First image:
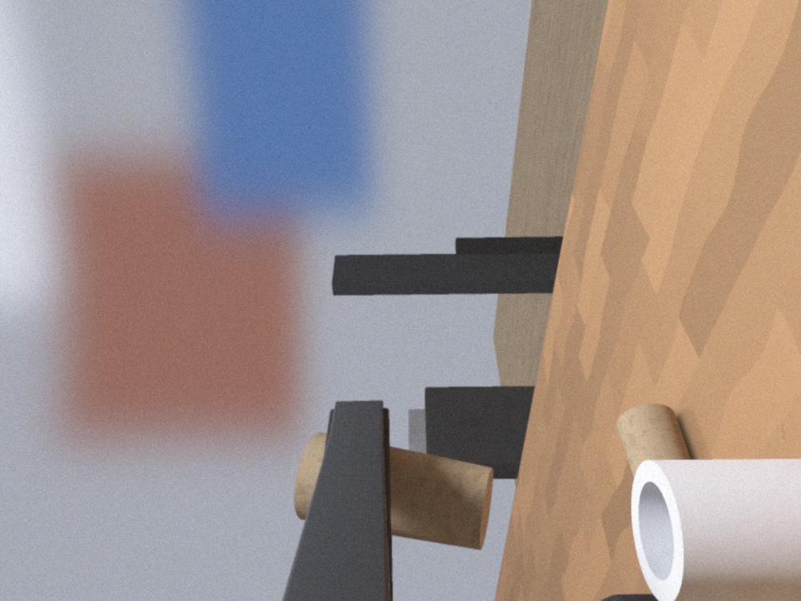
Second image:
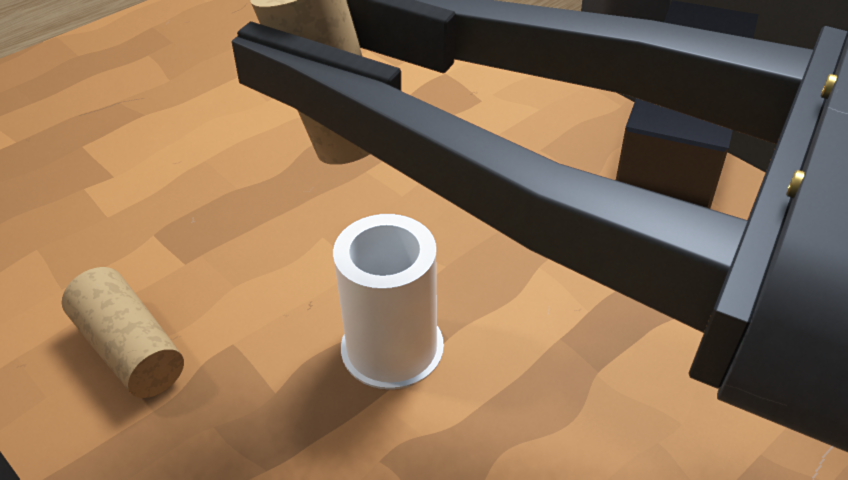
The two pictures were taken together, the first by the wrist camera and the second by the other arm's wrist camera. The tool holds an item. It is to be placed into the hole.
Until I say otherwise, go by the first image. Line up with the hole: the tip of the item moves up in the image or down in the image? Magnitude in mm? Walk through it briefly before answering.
Tip at (486, 508), hole at (654, 529)
Gap along the axis ≈ 37.7 mm
Pushed straight in, it lands at (642, 507)
Its miss has a component of 22.7 px up in the image
Scale that way ≈ 4.5 px/mm
Offset = 22.7 / 4.5 = 5.0 mm
Answer: 5.0 mm down
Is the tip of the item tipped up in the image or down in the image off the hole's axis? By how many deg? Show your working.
Tip at (486, 508)
30 mm back along its center line: (369, 486)
If it were straight, that would be at (363, 509)
The difference has a component of 24.0 px up in the image
At about 4.2 px/mm, that's 24.0 / 4.2 = 5.7 mm
Its tail end leans asin(5.7 / 30) = 11° that way, so its tip points down in the image
Answer: 11° down
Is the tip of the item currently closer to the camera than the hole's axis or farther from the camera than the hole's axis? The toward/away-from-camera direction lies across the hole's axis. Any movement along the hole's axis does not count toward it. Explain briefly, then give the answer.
The first image: tip at (486, 508), hole at (654, 529)
The second image: tip at (351, 144), hole at (384, 249)
Let g be the gap along the axis, d the offset away from the first image's camera, and s the offset downward in the first image
s ≈ -5.1 mm
In the first image it looks 37.7 mm out along the axis: 0.94 g + 0.33 d + 0.01 s = 37.7
In the second image it looks -7.0 mm across the axis (right is positive): -0.99 d + 0.13 s = -7.0
Solving: g = 37.9 mm, d = 6.4 mm
Answer: farther
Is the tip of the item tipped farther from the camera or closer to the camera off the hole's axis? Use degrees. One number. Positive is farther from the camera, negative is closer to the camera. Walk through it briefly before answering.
If it were straight, the item would be seen about 84° from end-on
It's seen about 95° from end-on
Its tail end leans 95 - 84 = 11° farther from the camera, so its tip points closer to the camera
Answer: -11
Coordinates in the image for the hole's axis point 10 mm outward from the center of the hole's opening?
(611, 530)
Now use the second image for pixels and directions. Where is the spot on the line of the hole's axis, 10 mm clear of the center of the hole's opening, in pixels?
(382, 225)
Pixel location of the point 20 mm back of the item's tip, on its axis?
(327, 80)
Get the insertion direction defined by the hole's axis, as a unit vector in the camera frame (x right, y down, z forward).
[0.03, 0.71, 0.71]
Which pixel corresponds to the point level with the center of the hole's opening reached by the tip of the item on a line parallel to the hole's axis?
(361, 241)
